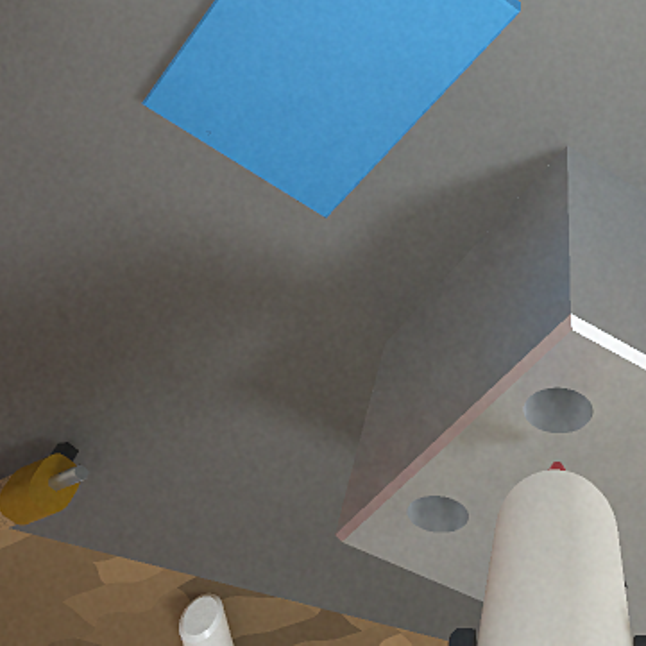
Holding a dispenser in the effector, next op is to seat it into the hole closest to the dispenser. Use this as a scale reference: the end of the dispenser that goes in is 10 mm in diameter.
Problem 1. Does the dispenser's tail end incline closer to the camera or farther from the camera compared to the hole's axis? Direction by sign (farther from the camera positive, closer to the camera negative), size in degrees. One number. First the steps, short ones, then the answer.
If it were straight, the dispenser would be seen about 59° from end-on
It's seen about 26° from end-on
Its tail end leans 59 - 26 = 33° closer to the camera, so its tip points farther from the camera
Answer: -33

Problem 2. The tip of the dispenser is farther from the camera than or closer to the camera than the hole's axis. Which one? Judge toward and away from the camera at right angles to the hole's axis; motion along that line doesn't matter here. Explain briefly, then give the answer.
Tip at (557, 468), hole at (558, 411)
Gap along the axis ≈ 6.4 mm
Pushed straight in, it lands at (557, 427)
Its miss has a component of 16.6 px farther from the camera
Scale that way ≈ 4.01 px/mm
Offset = 16.6 / 4.01 = 4.1 mm
Answer: Farther

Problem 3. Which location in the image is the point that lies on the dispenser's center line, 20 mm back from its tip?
(556, 552)

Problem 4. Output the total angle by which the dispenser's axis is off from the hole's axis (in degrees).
33
